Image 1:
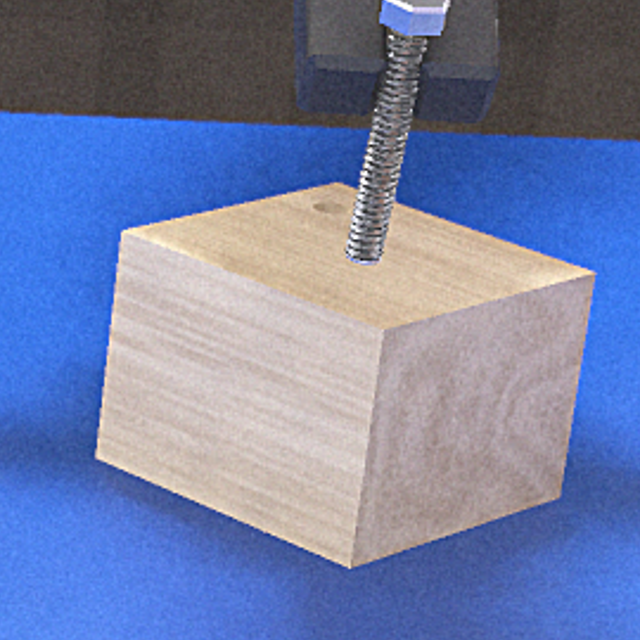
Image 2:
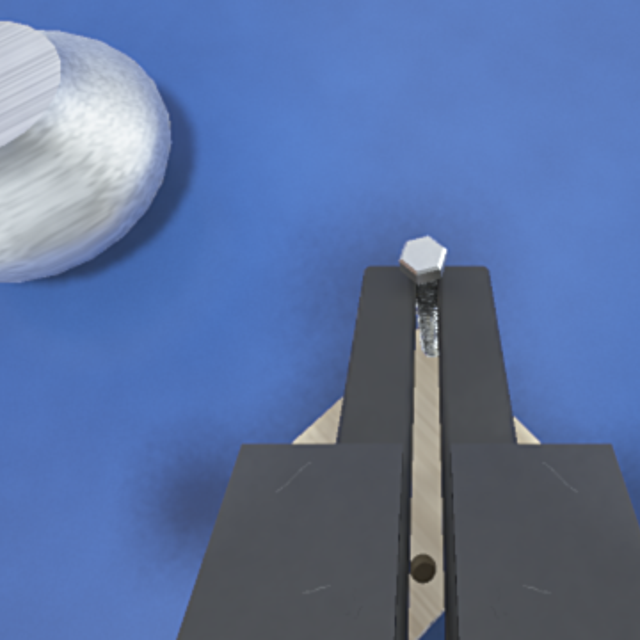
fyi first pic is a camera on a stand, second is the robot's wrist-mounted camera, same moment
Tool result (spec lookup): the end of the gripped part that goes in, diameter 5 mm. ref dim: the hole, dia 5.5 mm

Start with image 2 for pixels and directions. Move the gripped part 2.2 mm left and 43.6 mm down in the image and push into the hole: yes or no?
No. Tilt the gripped part's rear end 2.2° right and 9.0° down in the image, pivoting on its tip. Then make that move, and guide it straight in.
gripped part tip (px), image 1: (362, 257)
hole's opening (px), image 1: (332, 208)
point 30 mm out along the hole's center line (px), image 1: (360, 0)
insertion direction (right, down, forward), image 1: [-0.10, 0.94, 0.33]
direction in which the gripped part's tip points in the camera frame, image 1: [-0.14, 0.87, 0.47]
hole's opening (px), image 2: (422, 568)
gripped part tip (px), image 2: (432, 348)
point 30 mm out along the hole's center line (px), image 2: (418, 555)
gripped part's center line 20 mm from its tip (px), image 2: (427, 300)
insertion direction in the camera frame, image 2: [0.02, 0.48, 0.88]
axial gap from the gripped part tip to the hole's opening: 7.0 mm
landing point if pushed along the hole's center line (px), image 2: (432, 358)
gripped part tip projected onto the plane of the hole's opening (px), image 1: (355, 308)

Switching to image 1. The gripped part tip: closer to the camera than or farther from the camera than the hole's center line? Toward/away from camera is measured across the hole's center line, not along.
closer
